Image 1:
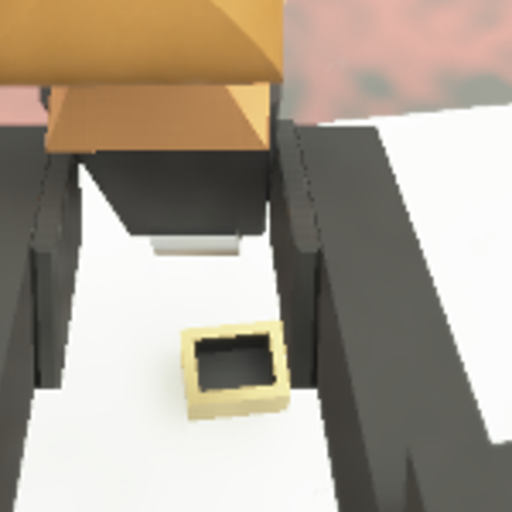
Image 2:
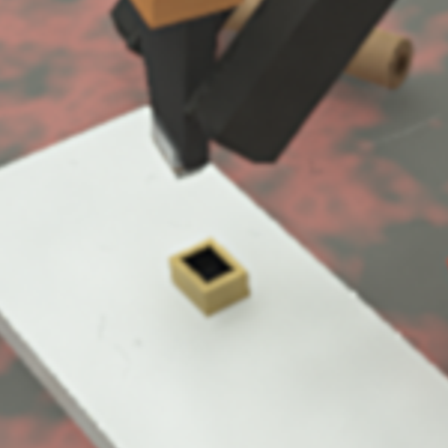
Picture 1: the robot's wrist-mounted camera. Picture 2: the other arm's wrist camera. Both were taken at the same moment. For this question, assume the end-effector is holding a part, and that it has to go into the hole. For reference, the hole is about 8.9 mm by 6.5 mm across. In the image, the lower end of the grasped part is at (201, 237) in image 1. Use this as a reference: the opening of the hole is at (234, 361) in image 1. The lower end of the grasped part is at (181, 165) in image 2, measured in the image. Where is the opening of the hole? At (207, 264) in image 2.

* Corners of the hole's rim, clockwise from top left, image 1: (193, 339), (269, 331), (276, 384), (199, 392)
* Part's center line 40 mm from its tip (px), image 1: (153, 46)
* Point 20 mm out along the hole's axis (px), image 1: (241, 297)
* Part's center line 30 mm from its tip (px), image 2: (173, 10)
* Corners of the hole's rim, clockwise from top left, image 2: (178, 258), (209, 243), (237, 269), (206, 285)
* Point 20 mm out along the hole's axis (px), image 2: (196, 174)
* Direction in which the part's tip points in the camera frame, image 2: [-0.09, 0.59, 0.81]
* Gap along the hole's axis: 26 mm
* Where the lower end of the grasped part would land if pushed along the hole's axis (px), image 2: (197, 285)
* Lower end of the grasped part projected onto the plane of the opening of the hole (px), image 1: (198, 328)

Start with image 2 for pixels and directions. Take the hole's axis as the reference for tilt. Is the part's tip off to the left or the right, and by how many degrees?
The left, 4°

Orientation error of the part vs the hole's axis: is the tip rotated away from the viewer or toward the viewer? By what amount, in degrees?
Away, 5 degrees

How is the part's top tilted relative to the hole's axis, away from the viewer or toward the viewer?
Toward

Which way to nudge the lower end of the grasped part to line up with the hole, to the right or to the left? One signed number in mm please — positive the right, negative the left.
2

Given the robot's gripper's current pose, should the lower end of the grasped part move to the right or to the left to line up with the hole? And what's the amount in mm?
Right, 2 mm

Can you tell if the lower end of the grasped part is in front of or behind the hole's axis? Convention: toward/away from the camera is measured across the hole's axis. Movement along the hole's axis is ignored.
In front

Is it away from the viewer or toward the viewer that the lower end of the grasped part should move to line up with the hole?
Away

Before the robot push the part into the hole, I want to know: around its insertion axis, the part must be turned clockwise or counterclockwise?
Counterclockwise

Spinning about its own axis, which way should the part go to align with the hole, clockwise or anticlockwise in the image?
It should go anticlockwise.
